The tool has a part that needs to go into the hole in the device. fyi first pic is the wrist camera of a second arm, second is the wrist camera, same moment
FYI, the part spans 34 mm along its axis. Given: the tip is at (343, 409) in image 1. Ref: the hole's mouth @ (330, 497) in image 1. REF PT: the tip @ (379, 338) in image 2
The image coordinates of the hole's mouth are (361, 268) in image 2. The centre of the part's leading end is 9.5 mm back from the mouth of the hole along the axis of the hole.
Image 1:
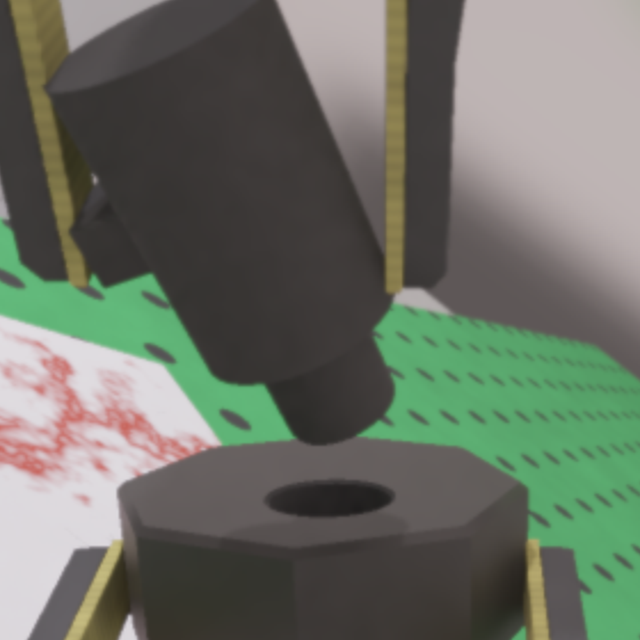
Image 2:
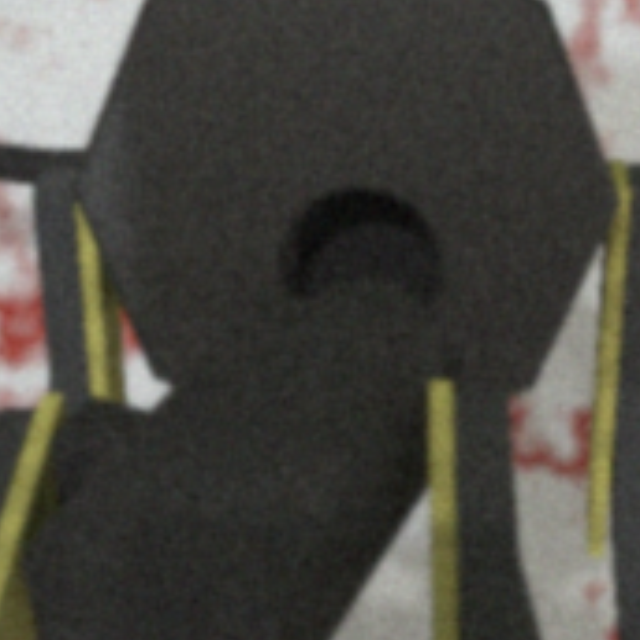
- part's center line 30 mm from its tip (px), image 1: (183, 88)
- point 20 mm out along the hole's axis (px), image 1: (320, 287)
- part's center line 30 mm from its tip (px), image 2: (184, 594)
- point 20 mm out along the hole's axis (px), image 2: (338, 313)
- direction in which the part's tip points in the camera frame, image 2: [0.36, -0.54, 0.76]
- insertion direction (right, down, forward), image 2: [0.03, -0.23, 0.97]
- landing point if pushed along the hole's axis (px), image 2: (386, 316)
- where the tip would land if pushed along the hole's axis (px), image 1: (347, 508)
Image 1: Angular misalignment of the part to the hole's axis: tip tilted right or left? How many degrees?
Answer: right, 21°
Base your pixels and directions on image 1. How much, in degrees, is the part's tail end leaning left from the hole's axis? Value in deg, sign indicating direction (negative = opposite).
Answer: 21
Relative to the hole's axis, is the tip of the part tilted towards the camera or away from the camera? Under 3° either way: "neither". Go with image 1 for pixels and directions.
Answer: away
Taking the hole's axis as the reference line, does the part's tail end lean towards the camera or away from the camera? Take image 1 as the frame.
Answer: towards
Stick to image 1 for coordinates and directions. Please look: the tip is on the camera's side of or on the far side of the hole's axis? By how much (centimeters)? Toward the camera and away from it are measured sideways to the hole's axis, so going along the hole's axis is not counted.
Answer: camera's side, 0.4 cm
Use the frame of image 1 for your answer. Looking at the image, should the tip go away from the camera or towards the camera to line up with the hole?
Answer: away
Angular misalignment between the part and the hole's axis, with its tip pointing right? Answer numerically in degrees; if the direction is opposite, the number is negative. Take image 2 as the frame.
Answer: 19
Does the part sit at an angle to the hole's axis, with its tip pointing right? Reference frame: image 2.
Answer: yes
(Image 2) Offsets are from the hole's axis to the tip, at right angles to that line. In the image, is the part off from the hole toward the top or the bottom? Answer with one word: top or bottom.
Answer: bottom
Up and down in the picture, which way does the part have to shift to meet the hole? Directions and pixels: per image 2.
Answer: Up
